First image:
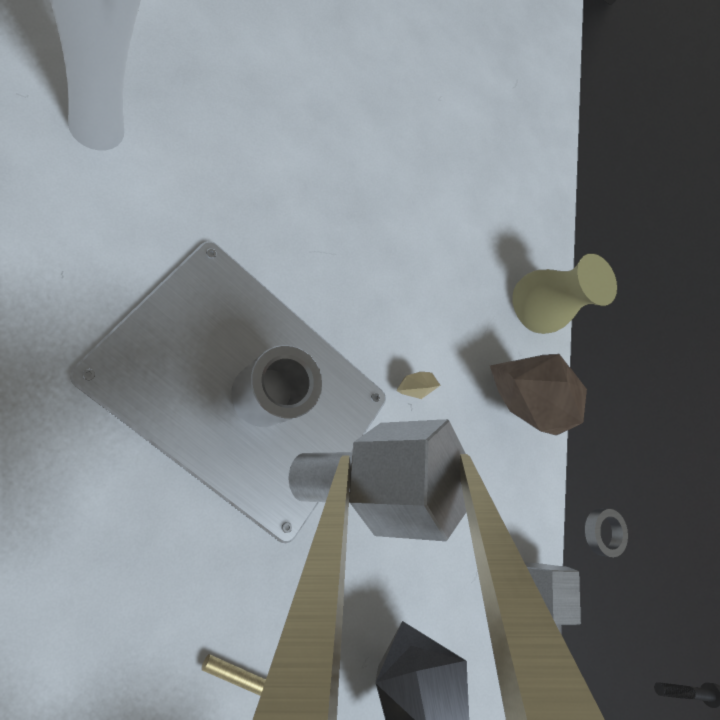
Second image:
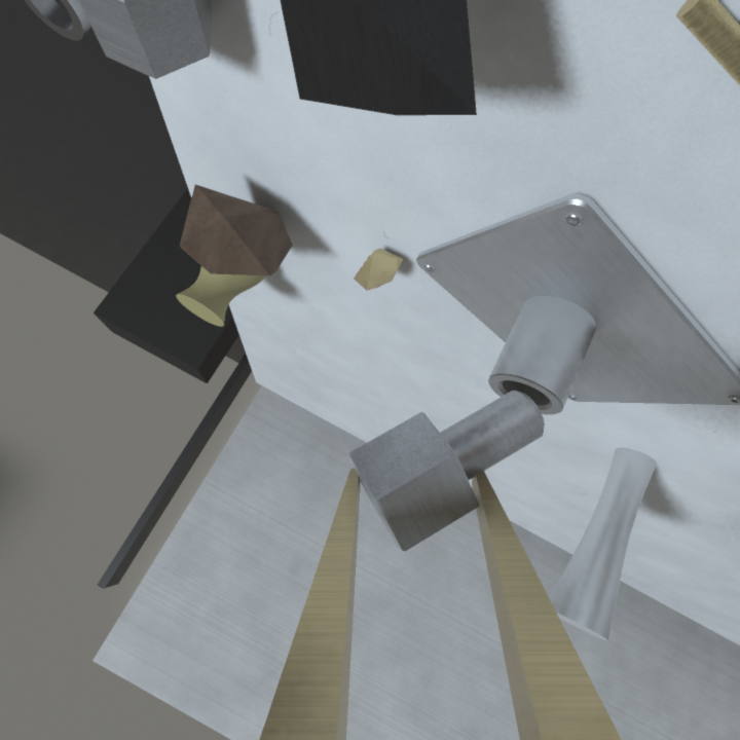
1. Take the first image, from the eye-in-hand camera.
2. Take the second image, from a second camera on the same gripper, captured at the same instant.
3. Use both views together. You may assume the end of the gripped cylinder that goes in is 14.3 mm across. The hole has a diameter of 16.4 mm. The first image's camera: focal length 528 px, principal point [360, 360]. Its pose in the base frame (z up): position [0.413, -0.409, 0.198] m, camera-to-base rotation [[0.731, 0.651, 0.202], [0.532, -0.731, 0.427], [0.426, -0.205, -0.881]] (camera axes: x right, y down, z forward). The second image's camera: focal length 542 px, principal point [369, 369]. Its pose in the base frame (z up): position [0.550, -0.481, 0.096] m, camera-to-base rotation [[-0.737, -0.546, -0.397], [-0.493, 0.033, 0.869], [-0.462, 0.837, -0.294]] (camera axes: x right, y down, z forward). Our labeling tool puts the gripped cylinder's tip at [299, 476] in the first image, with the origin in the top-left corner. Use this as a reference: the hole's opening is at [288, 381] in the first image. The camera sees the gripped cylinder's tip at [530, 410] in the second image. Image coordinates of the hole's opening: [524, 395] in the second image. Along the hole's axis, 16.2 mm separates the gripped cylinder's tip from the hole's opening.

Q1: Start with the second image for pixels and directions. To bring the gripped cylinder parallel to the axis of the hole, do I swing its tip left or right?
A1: Left
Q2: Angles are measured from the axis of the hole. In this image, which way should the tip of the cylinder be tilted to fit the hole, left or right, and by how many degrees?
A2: Left, 33 degrees
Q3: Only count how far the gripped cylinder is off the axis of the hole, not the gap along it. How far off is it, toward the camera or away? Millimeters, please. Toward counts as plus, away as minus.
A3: +32.2 mm
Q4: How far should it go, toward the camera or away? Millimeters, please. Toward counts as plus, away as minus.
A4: -32.2 mm
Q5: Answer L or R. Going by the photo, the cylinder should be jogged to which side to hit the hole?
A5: L
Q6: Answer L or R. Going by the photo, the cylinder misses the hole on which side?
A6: R
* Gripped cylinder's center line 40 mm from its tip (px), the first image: [419, 478]
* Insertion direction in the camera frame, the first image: [-0.43, 0.20, 0.88]
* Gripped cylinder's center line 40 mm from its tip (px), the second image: [402, 486]
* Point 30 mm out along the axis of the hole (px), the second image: [488, 476]
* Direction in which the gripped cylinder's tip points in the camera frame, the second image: [0.87, -0.47, 0.16]
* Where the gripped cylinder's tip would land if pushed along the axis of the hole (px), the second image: [552, 360]
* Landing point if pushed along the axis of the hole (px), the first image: [283, 477]
